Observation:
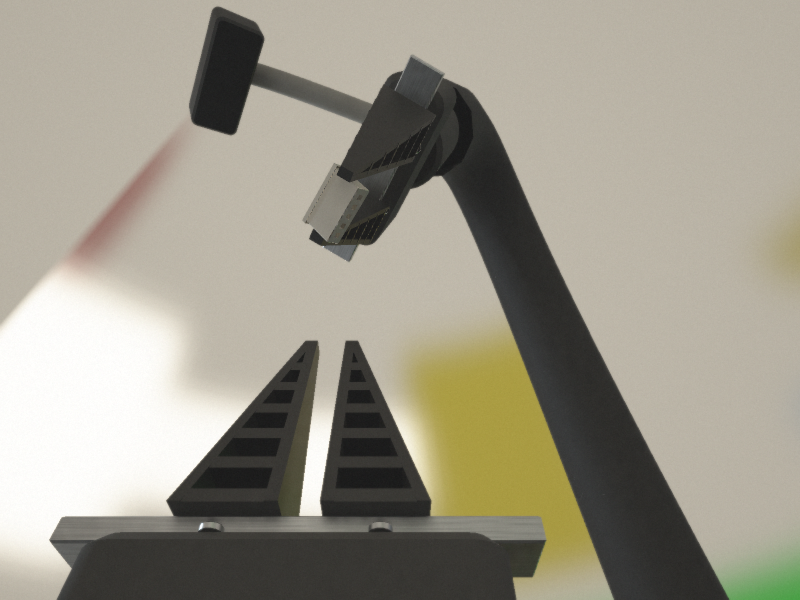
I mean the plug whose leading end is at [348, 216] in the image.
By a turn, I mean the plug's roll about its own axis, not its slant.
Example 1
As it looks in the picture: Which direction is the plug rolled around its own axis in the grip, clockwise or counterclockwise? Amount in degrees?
clockwise, 10.1°
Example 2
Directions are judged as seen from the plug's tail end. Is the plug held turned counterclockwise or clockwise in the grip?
counterclockwise
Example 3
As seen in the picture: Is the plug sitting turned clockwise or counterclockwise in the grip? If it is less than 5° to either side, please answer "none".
clockwise
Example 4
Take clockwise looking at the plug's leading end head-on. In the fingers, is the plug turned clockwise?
yes
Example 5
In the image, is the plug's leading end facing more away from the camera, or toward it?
toward
